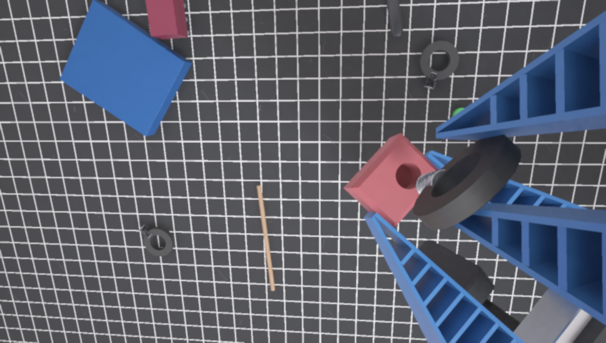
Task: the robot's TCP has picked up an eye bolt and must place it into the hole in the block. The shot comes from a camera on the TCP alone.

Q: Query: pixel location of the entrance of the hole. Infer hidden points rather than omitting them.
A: [408, 175]

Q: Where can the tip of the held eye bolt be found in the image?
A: [428, 186]

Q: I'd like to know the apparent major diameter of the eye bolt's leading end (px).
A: 26 px

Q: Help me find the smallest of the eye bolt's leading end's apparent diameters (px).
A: 25 px

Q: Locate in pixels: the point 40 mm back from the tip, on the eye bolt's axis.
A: [493, 177]

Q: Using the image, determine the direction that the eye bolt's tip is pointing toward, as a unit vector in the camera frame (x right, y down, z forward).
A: [-0.06, 0.10, 0.99]

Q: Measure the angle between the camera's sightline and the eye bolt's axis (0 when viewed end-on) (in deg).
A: 23°

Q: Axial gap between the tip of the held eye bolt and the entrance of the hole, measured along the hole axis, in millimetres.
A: 12.4 mm

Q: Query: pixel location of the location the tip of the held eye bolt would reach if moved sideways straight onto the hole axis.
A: [421, 174]

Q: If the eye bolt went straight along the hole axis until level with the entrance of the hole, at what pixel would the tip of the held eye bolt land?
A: [414, 186]

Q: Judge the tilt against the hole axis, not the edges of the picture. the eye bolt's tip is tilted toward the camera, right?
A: no

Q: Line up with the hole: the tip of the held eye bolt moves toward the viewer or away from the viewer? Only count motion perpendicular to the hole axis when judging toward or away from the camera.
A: toward

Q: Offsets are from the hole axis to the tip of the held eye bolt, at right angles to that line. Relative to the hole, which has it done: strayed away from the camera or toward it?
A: away

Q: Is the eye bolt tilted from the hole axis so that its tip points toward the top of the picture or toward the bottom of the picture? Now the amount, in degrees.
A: down, 3°

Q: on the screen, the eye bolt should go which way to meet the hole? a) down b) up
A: b

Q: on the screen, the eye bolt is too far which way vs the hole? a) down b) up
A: a

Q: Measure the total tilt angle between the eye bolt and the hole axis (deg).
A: 4°
